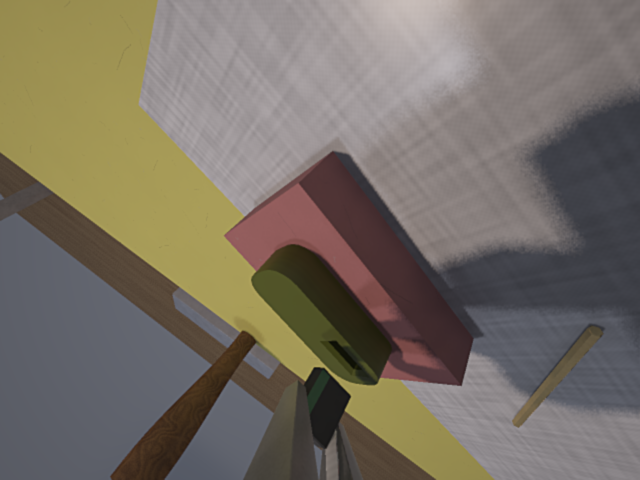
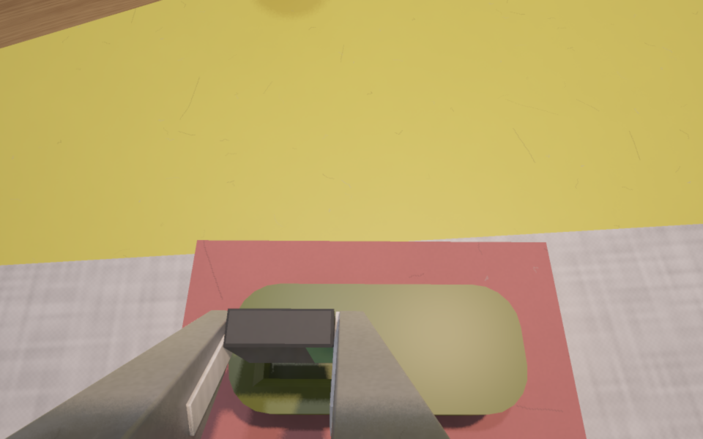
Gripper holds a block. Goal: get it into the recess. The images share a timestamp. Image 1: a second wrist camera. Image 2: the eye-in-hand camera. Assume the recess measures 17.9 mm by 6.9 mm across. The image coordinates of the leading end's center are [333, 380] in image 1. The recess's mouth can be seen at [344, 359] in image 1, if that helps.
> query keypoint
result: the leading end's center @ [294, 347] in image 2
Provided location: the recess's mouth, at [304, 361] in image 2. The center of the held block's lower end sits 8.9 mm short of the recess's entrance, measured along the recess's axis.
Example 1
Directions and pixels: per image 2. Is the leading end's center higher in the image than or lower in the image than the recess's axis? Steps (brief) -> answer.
Leading end at [294, 347], recess at [304, 361]
Gap along the axis ≈ 8.9 mm
Pushed straight in, it lands at [299, 353]
Its miss has a component of 7.1 px up in the image
Scale that way ≈ 4.81 px/mm
Offset = 7.1 / 4.81 = 1.5 mm
=> higher
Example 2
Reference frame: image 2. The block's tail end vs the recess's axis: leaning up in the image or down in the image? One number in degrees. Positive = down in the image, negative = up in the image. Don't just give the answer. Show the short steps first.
Leading end at [294, 347]
20 mm back along its center line: [279, 327]
If it were straight, that would be at [280, 327]
The difference has a component of 0.1 px up in the image
At about 6.47 px/mm, that's 0.1 / 6.47 = 0.0 mm
Its tail end leans asin(0.0 / 20) = 0° that way
=> 0
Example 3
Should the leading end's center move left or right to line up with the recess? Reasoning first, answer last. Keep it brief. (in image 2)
Leading end at [294, 347], recess at [304, 361]
Gap along the axis ≈ 8.9 mm
Pushed straight in, it lands at [299, 353]
Its miss has a component of 5.8 px left
Scale that way ≈ 4.62 px/mm
Offset = 5.8 / 4.62 = 1.3 mm
=> right
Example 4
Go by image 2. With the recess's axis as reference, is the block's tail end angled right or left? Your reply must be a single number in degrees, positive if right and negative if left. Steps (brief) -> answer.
Leading end at [294, 347]
20 mm back along its center line: [279, 327]
If it were straight, that would be at [280, 327]
The difference has a component of 0.8 px left
At about 6.39 px/mm, that's 0.8 / 6.39 = 0.1 mm
Its tail end leans asin(0.1 / 20) = 0° that way
=> 0
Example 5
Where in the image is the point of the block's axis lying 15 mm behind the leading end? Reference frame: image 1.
[313, 418]
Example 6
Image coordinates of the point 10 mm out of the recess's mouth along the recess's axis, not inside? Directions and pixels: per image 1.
[332, 381]
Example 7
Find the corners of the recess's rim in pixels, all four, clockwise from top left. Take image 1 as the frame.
[324, 343], [336, 343], [363, 374], [351, 373]
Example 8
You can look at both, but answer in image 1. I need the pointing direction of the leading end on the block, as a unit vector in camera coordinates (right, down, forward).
[0.50, -0.62, 0.60]
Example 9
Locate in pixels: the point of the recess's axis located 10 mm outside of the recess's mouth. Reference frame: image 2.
[299, 354]
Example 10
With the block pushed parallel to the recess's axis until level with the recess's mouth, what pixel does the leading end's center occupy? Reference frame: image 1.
[343, 360]
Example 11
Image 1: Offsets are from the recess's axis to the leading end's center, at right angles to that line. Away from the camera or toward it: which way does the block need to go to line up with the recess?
toward
